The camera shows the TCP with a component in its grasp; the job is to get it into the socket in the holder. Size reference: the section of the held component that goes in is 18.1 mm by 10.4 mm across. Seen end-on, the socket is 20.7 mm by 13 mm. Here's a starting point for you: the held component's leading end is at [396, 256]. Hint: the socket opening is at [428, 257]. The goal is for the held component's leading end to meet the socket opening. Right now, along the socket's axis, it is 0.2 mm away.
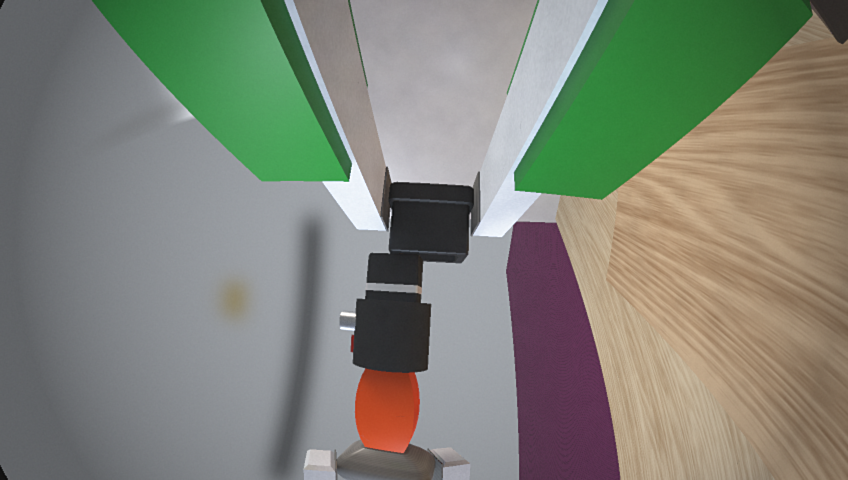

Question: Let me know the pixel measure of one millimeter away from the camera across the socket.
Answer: 0.5
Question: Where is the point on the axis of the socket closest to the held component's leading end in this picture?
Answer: [428, 258]
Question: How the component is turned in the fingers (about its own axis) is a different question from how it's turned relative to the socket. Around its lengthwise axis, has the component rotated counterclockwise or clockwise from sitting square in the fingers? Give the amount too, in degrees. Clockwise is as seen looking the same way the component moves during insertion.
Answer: 25 degrees counterclockwise
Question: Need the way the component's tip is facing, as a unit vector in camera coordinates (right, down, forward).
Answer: [0.05, -0.97, 0.24]
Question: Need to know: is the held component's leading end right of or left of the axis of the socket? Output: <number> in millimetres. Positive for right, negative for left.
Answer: -11.2
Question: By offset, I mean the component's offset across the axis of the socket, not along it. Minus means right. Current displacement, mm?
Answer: 11.2 mm
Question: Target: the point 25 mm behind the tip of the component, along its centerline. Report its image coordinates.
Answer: [391, 326]
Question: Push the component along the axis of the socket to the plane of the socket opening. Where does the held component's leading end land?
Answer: [396, 255]
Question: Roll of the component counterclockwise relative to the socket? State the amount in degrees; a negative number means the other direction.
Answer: 8
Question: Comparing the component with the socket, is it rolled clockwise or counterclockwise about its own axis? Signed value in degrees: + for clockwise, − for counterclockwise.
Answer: -8
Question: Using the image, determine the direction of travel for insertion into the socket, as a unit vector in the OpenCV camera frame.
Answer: [0.05, -0.97, 0.24]
